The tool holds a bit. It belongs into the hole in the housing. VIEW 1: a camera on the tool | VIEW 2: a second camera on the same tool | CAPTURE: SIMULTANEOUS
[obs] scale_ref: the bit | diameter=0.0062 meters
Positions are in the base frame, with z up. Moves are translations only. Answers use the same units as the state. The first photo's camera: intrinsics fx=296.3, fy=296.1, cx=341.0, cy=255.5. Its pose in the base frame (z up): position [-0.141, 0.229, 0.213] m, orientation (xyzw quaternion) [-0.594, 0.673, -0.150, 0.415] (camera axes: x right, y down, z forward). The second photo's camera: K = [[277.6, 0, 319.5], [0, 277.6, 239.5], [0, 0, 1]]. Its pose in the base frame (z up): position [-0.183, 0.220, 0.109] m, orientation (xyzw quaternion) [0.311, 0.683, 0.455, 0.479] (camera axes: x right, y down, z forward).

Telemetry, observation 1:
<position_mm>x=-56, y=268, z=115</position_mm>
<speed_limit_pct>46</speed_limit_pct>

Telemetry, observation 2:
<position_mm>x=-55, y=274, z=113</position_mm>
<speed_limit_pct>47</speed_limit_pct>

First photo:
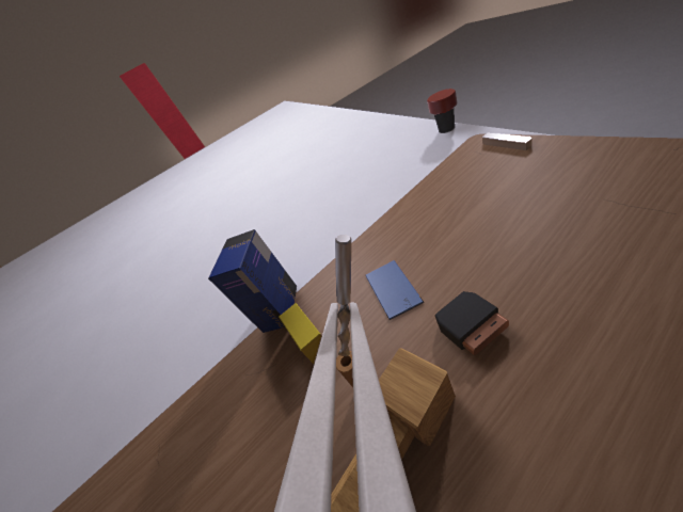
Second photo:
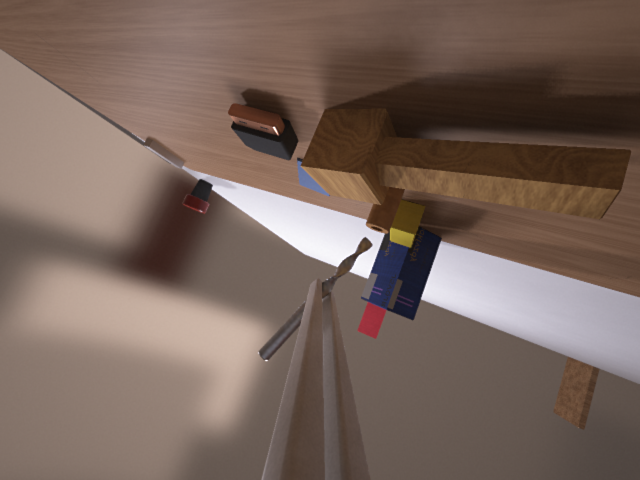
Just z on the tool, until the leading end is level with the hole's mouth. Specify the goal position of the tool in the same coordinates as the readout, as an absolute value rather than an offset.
x=-55, y=274, z=105
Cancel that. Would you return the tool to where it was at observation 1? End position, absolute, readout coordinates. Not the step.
x=-56, y=268, z=115
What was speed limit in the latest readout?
47%
